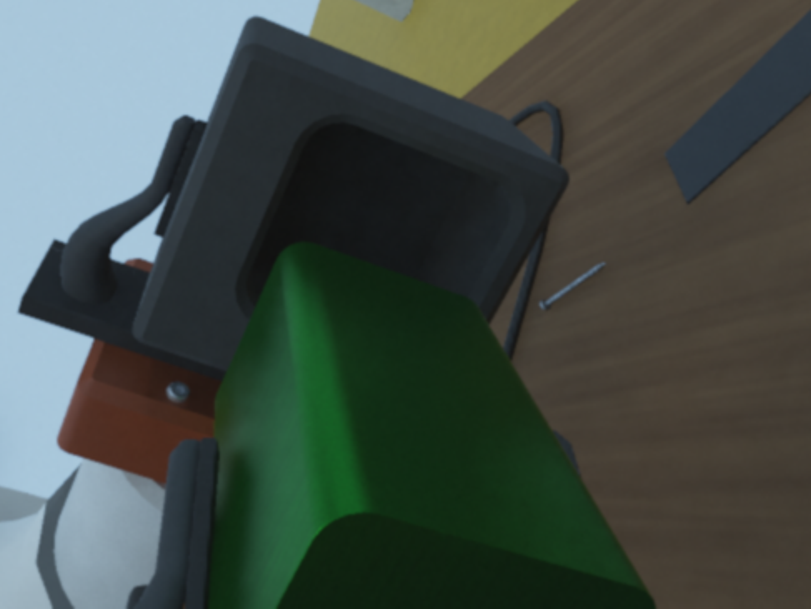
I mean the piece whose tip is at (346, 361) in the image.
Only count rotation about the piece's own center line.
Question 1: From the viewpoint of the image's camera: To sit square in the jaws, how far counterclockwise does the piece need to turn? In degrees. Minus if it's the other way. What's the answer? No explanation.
25.2

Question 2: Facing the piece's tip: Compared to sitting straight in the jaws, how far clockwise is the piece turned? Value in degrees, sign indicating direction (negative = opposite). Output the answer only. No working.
-25.2

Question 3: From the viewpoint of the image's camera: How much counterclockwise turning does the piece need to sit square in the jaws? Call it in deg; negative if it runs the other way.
25.2

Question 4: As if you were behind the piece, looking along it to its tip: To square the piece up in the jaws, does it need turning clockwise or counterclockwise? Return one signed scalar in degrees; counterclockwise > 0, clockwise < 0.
25.2
